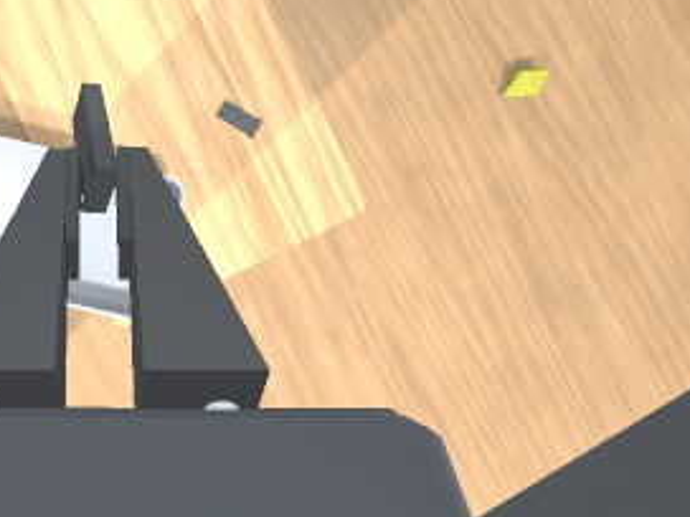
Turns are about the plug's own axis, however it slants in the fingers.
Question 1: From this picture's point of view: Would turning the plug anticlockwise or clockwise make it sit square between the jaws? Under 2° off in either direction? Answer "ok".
Anticlockwise
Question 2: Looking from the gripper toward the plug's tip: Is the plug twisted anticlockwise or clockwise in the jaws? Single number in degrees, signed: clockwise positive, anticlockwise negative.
+13
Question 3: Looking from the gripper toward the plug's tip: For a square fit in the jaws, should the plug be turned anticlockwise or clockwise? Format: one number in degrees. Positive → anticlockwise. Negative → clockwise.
+13
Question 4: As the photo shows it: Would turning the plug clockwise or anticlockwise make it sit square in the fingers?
Anticlockwise
